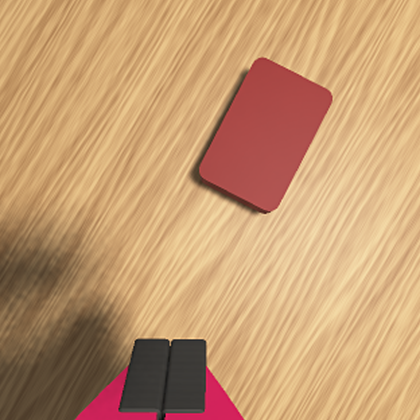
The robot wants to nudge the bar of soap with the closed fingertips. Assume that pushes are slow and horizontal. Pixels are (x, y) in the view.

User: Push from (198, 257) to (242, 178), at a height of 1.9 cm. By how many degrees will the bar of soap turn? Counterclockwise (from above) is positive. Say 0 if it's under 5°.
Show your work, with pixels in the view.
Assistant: In the view, it goes mostly up.
The center of mass is at (263, 138).
The push's line passes through the center of mass.
Pushing up, through the center of mass, slides it with almost no turn.
Answer: 0
